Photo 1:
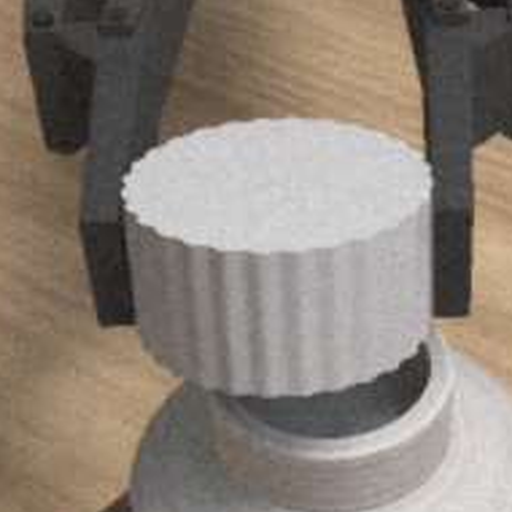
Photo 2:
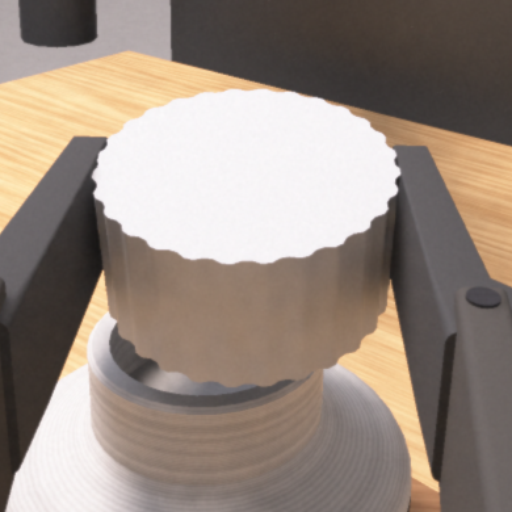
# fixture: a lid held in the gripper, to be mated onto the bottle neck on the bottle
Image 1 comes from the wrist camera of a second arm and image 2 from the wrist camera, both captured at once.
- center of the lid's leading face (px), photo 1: (284, 318)
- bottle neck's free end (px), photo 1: (330, 367)
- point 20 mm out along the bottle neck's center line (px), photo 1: (326, 286)
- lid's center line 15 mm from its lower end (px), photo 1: (281, 245)
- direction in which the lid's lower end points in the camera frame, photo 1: [0.02, 0.77, 0.63]
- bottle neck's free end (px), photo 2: (207, 335)
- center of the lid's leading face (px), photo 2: (249, 279)
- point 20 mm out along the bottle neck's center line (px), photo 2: (207, 246)
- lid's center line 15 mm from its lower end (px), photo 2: (248, 218)
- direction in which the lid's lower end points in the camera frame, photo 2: [-0.02, 0.85, 0.52]
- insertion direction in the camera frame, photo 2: [-0.04, 0.94, 0.34]
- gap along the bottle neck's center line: 12.9 mm
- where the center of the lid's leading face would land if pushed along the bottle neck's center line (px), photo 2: (248, 335)
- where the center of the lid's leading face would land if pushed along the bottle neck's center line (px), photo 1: (288, 369)

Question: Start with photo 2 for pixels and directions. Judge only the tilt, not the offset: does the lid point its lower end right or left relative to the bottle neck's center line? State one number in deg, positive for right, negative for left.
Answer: 2

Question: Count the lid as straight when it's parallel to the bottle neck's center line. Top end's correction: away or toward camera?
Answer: away

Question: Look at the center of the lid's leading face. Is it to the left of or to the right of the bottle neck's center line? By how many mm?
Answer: 8.2 mm right

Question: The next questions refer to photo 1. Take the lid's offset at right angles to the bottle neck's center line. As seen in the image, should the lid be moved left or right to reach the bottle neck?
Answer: Right

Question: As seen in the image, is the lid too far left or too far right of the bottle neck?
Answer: Too far left
